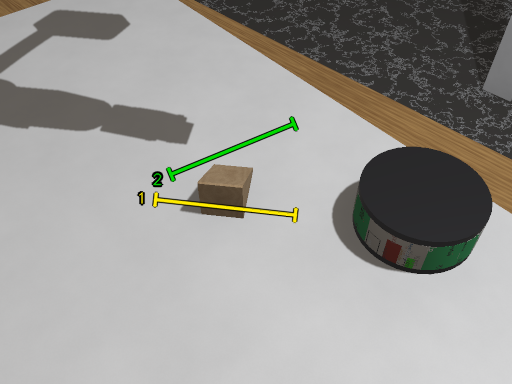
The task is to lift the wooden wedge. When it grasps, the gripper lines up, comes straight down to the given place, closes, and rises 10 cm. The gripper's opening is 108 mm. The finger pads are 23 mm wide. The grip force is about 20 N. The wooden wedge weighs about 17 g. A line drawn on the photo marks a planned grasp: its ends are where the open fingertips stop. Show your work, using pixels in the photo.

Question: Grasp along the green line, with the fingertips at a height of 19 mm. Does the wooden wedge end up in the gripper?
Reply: Open fingertips: (170, 174) and (293, 123)
Way in: clear.
Between the pads: nothing. They close 1 mm to the side of it.
Answer: No
